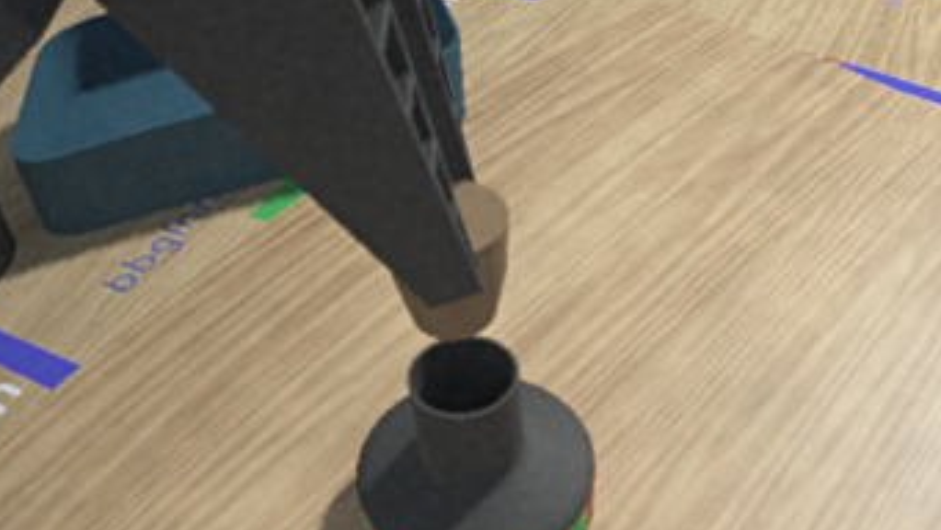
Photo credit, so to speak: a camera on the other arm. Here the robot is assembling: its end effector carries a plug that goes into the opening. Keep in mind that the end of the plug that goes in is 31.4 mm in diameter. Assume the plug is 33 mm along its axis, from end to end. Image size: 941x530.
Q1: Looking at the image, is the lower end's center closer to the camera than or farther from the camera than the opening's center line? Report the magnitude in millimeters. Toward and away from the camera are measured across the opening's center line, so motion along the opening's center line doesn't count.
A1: farther, 0.1 mm
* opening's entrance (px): (462,374)
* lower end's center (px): (454,310)
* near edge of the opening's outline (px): (467,413)
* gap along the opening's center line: 26.5 mm
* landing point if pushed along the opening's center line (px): (462,374)
